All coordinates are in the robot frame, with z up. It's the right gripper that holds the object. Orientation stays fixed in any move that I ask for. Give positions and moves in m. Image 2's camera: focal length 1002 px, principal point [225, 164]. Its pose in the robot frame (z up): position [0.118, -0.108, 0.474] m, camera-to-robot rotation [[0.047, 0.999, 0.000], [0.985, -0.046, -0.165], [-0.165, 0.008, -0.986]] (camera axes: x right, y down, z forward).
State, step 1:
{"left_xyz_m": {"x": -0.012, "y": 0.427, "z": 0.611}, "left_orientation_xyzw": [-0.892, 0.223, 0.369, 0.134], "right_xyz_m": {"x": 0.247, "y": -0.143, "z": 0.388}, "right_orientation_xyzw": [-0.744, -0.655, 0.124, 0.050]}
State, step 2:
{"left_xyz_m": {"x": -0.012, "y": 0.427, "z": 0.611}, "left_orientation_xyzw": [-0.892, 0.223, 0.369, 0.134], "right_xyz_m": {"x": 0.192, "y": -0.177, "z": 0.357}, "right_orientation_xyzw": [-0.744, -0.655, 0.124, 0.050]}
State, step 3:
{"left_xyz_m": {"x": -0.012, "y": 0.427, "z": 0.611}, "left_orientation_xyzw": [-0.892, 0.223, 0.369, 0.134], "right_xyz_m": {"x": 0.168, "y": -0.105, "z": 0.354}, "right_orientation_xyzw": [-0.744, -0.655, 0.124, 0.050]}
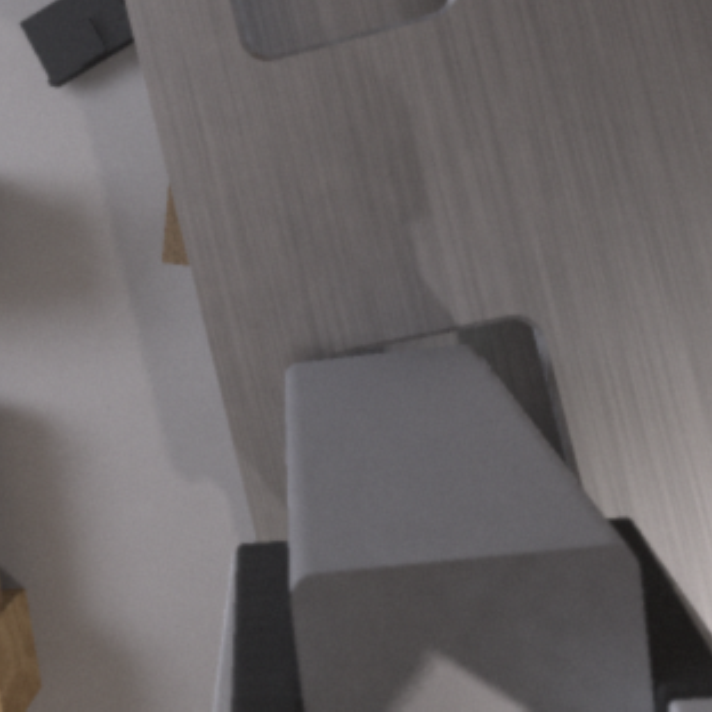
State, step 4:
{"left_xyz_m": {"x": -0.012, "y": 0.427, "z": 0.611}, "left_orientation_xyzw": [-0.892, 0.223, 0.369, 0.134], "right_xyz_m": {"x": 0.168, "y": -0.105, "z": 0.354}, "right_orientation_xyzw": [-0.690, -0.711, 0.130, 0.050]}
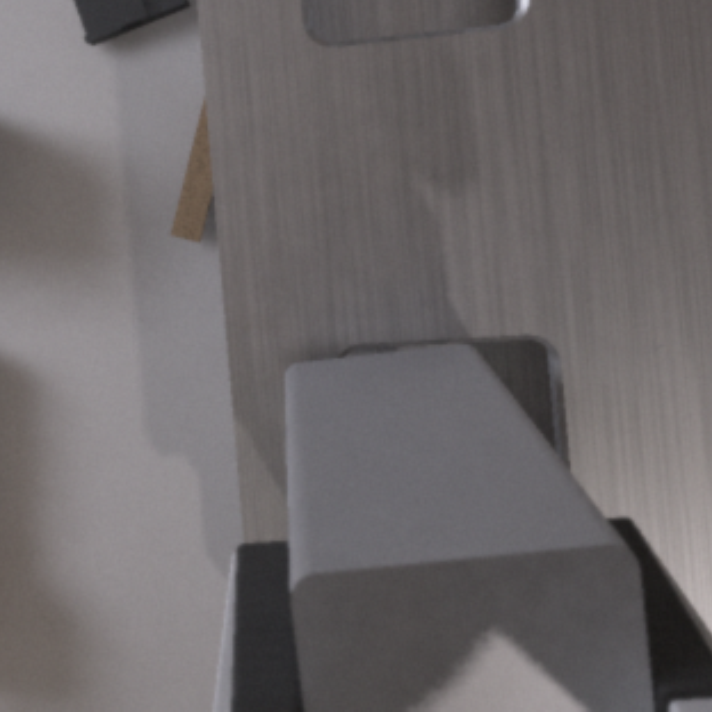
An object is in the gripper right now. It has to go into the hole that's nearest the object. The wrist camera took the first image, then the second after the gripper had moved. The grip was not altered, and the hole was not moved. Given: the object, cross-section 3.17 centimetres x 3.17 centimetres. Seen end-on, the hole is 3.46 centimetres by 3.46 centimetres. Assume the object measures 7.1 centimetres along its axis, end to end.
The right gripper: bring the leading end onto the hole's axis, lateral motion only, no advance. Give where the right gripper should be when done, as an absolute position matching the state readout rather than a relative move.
{"x": 0.169, "y": -0.095, "z": 0.354}
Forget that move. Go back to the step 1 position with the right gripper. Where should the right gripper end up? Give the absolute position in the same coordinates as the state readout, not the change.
{"x": 0.247, "y": -0.143, "z": 0.388}
